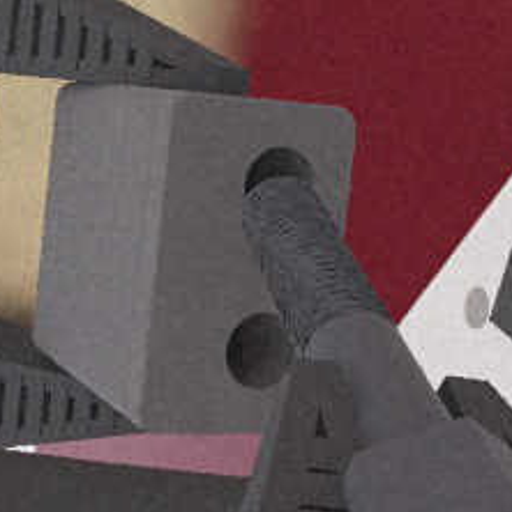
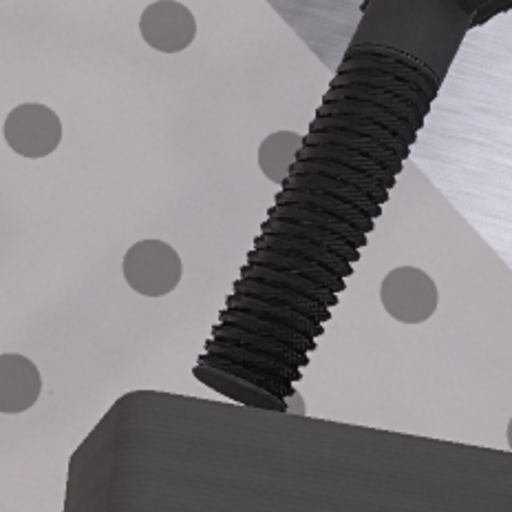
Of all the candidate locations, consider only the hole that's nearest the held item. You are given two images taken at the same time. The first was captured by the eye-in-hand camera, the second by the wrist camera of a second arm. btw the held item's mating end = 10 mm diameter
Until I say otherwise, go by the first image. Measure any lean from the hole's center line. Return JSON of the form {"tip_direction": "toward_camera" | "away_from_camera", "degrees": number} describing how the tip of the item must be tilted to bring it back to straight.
{"tip_direction": "toward_camera", "degrees": 13}

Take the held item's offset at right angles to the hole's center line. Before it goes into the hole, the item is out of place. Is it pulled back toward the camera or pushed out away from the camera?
Pulled back

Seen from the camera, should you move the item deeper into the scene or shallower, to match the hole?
Deeper

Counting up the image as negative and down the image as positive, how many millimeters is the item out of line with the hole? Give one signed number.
+3.2 mm

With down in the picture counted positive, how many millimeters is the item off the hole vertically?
3.2 mm

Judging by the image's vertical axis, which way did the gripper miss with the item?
Down

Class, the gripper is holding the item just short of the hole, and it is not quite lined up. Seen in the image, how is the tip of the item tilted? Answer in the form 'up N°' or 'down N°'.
up 19°

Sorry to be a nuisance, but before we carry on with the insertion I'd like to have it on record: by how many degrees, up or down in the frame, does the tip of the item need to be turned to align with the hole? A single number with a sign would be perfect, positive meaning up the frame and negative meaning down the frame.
-19°

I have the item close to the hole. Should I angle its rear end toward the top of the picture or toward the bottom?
Top
